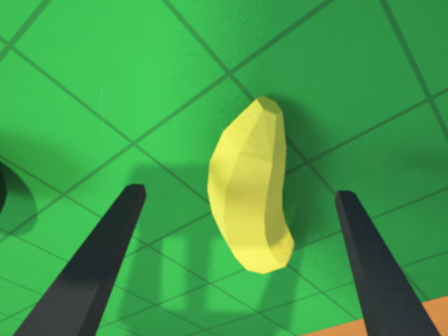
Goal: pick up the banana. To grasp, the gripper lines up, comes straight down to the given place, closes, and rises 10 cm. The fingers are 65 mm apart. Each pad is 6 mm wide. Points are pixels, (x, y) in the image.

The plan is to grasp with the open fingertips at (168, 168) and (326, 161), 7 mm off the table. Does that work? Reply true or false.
true
